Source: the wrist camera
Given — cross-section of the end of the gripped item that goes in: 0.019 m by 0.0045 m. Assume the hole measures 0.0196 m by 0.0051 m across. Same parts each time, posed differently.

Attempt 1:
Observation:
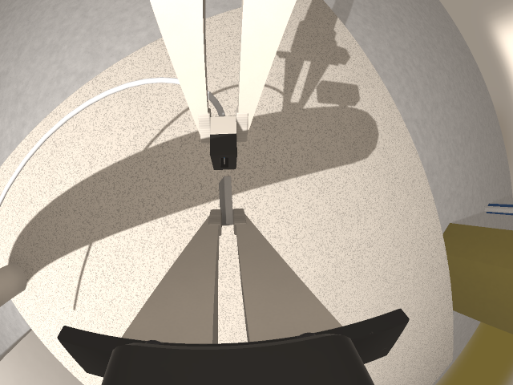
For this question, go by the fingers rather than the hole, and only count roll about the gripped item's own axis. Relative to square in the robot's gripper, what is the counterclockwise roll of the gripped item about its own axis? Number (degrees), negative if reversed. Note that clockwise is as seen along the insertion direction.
-13
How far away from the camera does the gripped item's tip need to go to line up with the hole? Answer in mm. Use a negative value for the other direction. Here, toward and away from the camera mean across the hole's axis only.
-10
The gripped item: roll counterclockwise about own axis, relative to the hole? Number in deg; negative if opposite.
-13
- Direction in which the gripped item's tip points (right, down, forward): [-0.07, -0.98, 0.18]

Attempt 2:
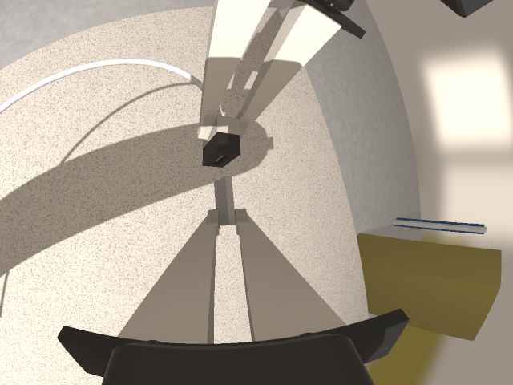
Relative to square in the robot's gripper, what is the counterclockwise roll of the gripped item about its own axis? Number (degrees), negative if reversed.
-26
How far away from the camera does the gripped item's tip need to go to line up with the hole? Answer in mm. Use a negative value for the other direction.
-2
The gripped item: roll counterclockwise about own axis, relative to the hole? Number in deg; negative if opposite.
-3
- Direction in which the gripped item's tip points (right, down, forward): [-0.10, -0.99, 0.11]

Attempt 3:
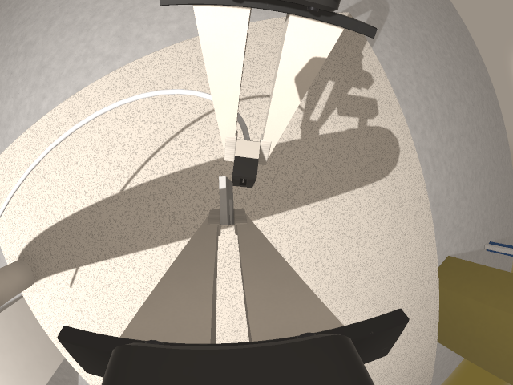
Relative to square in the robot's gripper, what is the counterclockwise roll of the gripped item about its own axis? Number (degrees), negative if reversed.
13
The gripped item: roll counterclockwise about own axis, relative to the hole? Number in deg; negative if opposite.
13
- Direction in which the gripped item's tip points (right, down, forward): [-0.06, -0.98, 0.17]

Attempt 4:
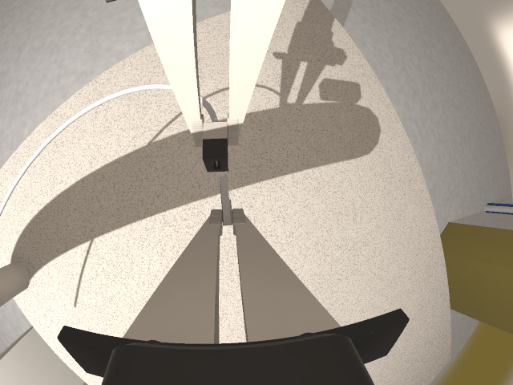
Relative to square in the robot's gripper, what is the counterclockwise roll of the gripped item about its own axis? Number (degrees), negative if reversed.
-3
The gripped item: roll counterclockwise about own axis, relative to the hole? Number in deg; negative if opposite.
-3
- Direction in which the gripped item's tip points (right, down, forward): [-0.09, -0.99, 0.12]

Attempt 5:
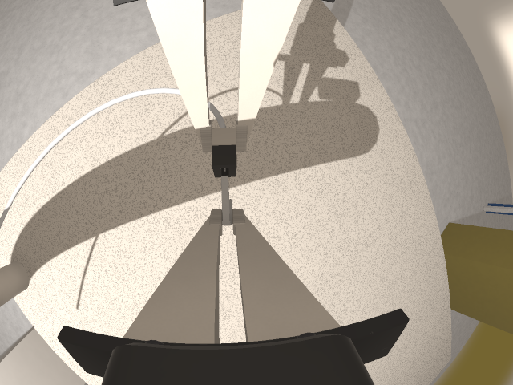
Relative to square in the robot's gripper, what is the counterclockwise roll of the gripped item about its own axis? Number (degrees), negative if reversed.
0
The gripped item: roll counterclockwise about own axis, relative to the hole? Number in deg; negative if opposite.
0
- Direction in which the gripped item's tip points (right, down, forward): [-0.06, -0.98, 0.17]

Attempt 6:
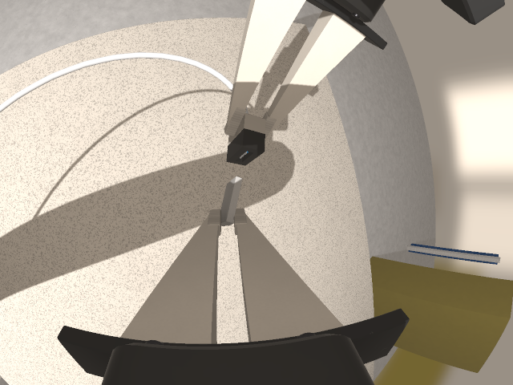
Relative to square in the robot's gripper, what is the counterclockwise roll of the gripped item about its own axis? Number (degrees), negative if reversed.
-20
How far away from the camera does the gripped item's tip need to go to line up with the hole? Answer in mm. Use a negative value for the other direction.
-3
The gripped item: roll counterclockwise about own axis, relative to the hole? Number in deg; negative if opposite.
1
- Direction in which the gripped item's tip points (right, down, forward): [0.17, -0.93, 0.33]

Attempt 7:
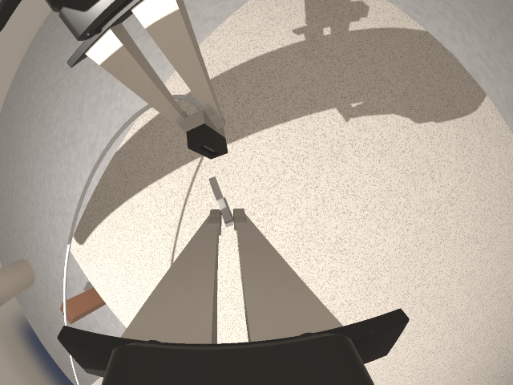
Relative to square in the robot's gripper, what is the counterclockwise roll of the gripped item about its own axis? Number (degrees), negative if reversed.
1
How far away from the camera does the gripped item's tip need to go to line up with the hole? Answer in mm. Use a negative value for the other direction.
2
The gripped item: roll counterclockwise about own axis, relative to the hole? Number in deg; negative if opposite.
-27
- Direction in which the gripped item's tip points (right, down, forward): [-0.38, -0.89, 0.24]

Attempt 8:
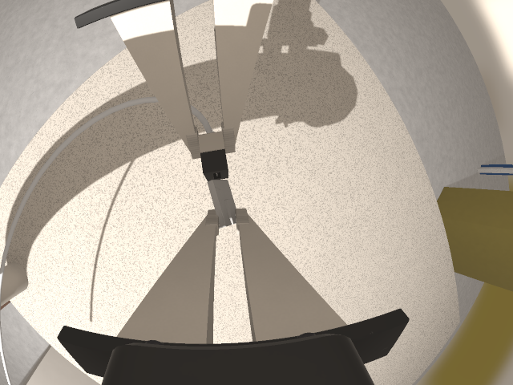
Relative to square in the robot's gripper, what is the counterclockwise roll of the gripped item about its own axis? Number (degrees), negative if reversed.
31
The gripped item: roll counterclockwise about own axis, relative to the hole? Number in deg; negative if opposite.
31
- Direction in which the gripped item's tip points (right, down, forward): [-0.29, -0.95, 0.08]
